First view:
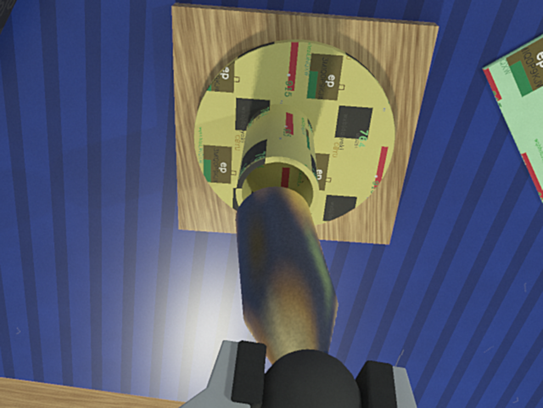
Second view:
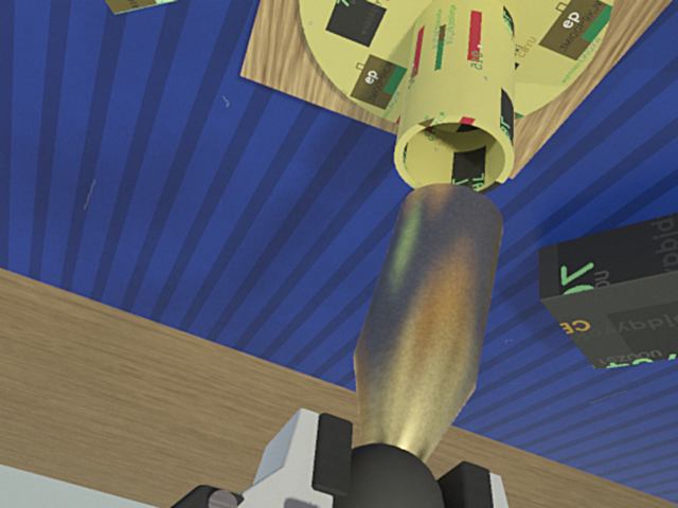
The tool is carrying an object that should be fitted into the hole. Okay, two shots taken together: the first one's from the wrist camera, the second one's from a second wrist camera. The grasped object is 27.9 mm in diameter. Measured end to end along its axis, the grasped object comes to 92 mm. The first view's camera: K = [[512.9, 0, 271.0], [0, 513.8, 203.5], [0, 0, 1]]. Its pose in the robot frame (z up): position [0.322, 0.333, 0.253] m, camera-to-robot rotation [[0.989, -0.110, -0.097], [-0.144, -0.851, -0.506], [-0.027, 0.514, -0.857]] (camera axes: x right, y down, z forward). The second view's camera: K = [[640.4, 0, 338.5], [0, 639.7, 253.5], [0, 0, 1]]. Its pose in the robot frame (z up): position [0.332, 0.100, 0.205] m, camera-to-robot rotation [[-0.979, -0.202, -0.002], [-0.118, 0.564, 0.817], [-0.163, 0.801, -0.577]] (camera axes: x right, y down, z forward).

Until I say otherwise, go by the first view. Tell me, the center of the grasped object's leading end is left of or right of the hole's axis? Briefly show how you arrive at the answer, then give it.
Leading end at (272, 218), hole at (277, 194)
Gap along the axis ≈ 20.5 mm
Pushed straight in, it lands at (274, 191)
Its miss has a component of 3.4 px left
Scale that way ≈ 2.48 px/mm
Offset = 3.4 / 2.48 = 1.4 mm
Final answer: Left
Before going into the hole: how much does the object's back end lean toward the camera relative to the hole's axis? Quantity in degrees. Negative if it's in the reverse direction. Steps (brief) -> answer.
Leading end at (272, 218)
50 mm back along its center line: (291, 315)
If it were straight, that would be at (268, 313)
The difference has a component of 2.6 px away from the camera
At about 2.61 px/mm, that's 2.6 / 2.61 = 1.0 mm
Its back end leans asin(1.0 / 50) = 1° that way, so its leading end points toward the camera
Final answer: -1
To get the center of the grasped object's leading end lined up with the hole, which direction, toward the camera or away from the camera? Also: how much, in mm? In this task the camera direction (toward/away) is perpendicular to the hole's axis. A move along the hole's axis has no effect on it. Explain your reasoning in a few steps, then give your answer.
The first view: leading end at (272, 218), hole at (277, 194)
The second view: leading end at (450, 220), hole at (453, 160)
Let g be the gap along the axis, d the offset away from the first view's camera, and s the offset to the right in the first view
s ≈ -1.4 mm
In the first view it looks 9.0 mm out along the axis: 0.5 g + 0.87 d + 0.01 s = 9.0
In the second view it looks 15.9 mm out along the axis: 0.71 g - 0.65 d - 0.26 s = 15.9
Solving: g = 20.6 mm, d = -1.5 mm
Final answer: Away, 1.5 mm
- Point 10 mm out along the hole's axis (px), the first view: (277, 207)
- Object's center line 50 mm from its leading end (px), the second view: (411, 379)
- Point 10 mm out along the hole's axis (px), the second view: (450, 186)
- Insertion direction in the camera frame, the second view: [0.16, -0.80, 0.58]
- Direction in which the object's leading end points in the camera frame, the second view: [0.28, -0.74, 0.61]
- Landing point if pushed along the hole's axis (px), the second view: (455, 165)
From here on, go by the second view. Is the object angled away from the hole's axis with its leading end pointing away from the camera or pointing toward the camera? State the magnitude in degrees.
Away, 4°
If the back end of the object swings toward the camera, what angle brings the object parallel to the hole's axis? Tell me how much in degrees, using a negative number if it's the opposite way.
-4
